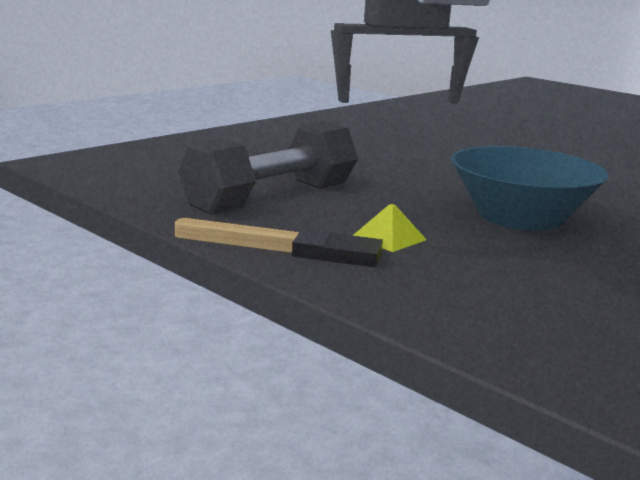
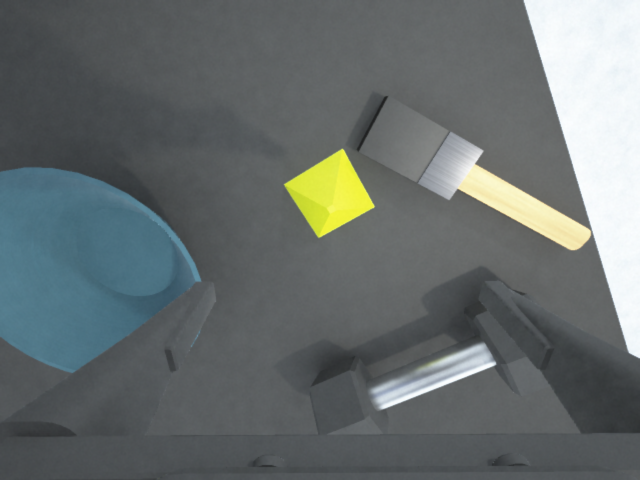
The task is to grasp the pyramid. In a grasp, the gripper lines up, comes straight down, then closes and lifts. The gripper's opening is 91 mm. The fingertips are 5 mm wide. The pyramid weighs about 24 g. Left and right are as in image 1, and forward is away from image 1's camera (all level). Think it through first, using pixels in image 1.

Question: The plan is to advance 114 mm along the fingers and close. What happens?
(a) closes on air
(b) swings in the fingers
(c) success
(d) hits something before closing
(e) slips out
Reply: Open fingertips: (339, 230) and (435, 226)
Their height above the table: 9 mm
Way in: clear.
The fingers overlap it by 22 mm from their tips.
They meet a corner or a slope.
That's too steep for friction to hold.
Answer: e
